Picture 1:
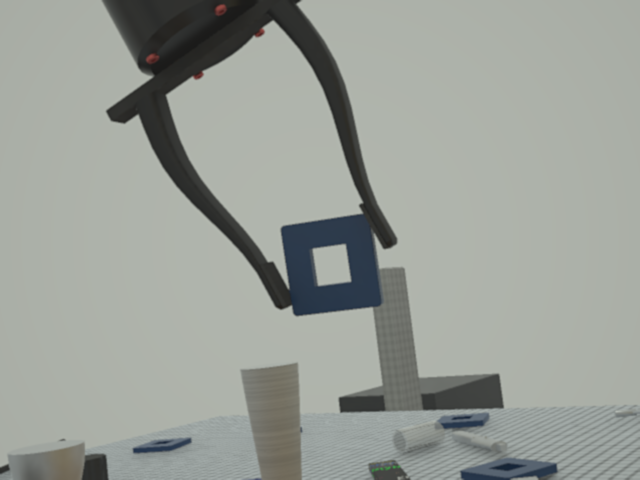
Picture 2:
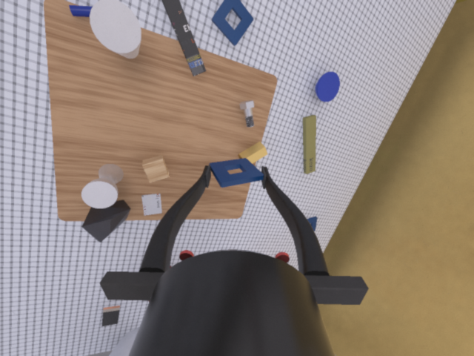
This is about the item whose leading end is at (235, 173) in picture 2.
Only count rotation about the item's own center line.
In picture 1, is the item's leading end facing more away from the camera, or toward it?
Toward
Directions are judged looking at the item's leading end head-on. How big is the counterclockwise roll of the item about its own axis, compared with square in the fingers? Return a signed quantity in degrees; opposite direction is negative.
-21.8
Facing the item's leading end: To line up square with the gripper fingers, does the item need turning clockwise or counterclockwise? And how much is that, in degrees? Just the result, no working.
Counterclockwise, 21.8°
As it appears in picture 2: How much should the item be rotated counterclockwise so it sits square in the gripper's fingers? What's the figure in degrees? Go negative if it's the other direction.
-21.8
